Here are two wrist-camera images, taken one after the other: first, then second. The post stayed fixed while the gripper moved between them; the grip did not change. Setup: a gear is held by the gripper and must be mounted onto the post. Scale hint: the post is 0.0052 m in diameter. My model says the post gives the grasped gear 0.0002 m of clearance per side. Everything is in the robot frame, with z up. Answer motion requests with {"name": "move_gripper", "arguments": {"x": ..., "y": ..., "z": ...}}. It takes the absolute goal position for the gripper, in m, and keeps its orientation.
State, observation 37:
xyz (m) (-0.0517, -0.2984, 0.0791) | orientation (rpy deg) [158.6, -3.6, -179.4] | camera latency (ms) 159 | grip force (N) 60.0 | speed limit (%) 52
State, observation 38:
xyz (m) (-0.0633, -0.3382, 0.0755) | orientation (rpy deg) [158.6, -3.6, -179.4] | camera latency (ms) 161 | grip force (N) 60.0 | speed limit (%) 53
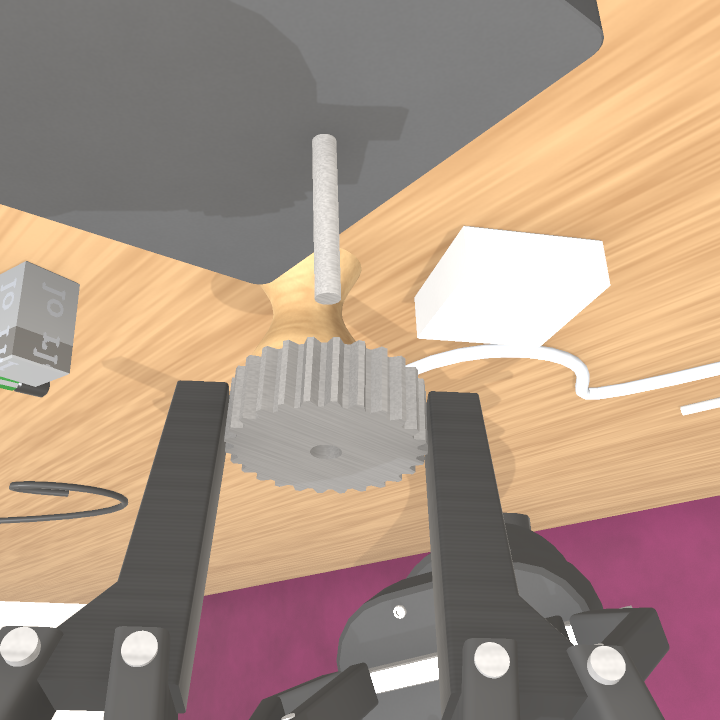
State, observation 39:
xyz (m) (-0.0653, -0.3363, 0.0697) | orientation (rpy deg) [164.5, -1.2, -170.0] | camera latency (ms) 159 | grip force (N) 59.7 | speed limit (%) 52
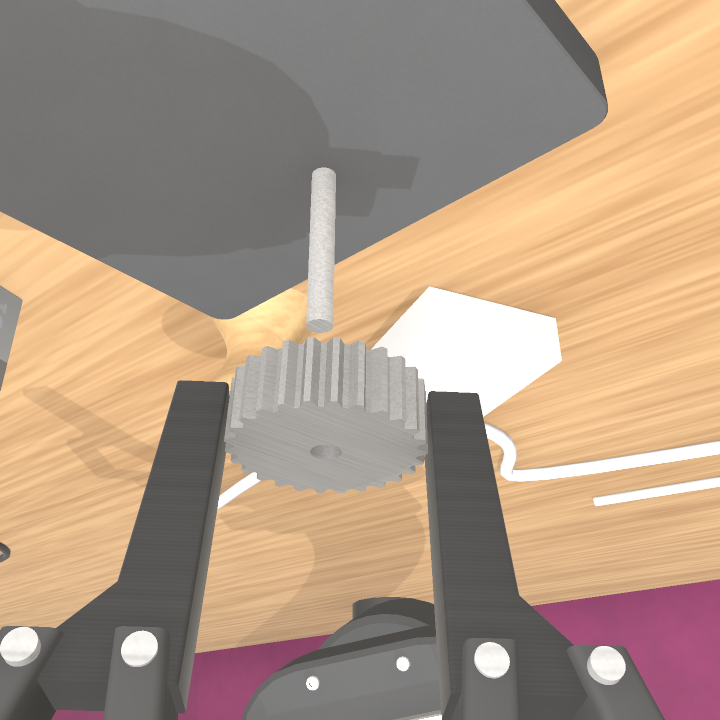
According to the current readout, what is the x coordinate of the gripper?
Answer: -0.0653 m
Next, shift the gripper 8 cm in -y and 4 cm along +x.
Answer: {"name": "move_gripper", "arguments": {"x": -0.0253, "y": -0.4163, "z": 0.0697}}
